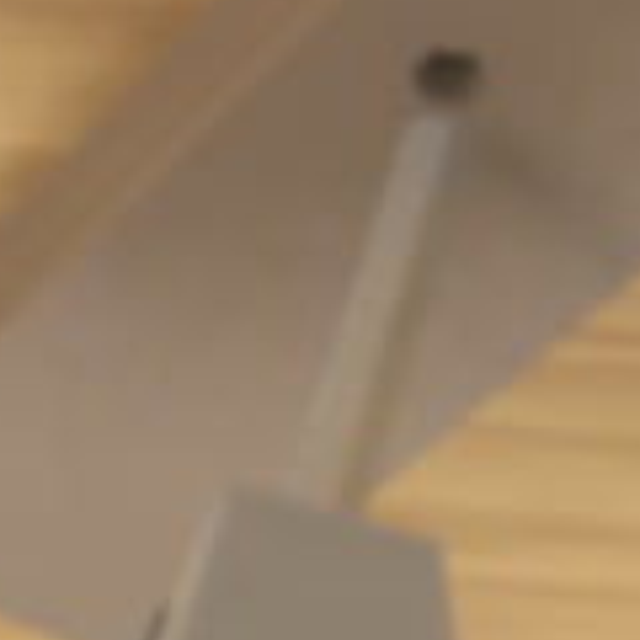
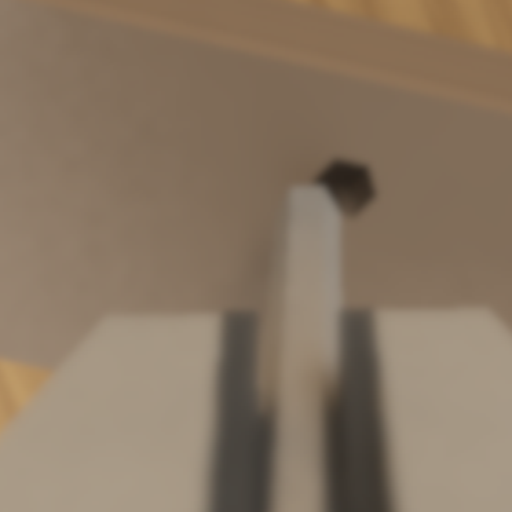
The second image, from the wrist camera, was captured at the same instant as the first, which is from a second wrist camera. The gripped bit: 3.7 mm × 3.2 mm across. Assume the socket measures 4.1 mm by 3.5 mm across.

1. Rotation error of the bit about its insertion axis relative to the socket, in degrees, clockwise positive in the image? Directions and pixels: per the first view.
-15
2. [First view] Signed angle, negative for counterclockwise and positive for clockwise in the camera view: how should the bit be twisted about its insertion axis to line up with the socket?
15°
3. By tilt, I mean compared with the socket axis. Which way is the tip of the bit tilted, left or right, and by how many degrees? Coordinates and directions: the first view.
Right, 7 degrees
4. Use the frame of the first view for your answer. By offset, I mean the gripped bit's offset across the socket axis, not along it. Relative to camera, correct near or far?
Near
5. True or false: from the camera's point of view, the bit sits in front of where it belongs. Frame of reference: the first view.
False
